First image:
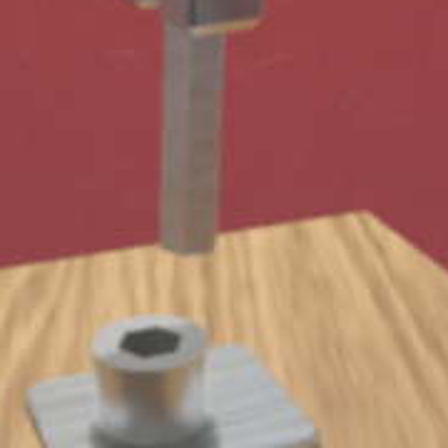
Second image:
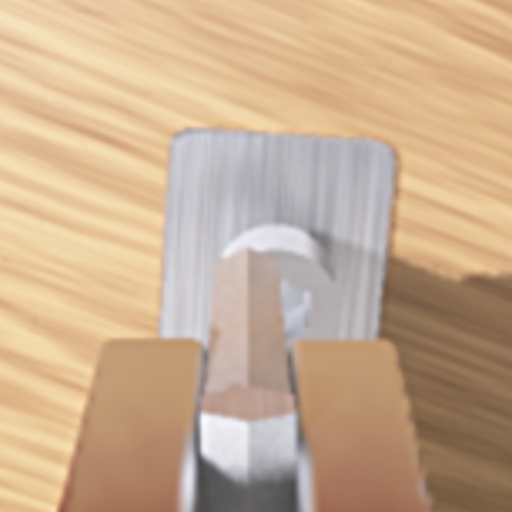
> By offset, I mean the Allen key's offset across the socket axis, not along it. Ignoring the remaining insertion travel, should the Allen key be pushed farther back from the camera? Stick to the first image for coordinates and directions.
No.

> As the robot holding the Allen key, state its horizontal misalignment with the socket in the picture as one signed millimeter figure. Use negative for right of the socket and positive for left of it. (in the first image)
-6 mm

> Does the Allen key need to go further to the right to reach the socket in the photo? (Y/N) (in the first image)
N

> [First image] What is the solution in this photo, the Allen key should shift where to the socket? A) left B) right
A

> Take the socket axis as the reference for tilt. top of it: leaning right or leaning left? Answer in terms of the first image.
right
